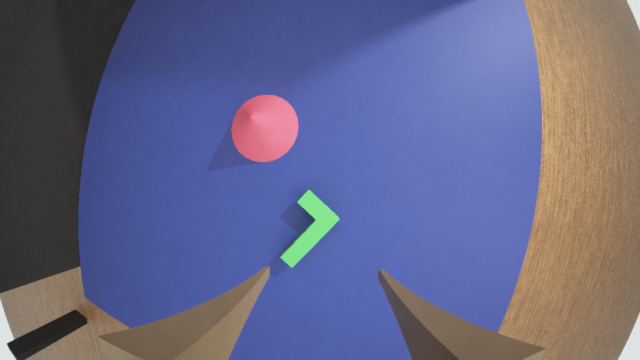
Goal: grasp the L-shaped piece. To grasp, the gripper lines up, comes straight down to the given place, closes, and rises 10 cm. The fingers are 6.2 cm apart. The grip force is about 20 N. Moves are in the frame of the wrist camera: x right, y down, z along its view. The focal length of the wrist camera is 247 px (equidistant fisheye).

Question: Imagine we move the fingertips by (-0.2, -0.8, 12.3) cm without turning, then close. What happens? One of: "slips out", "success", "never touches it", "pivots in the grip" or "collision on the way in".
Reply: success

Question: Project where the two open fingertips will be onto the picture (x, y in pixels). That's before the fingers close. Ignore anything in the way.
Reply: (290, 222) and (349, 223)

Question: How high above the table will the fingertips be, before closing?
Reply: 0.5 cm
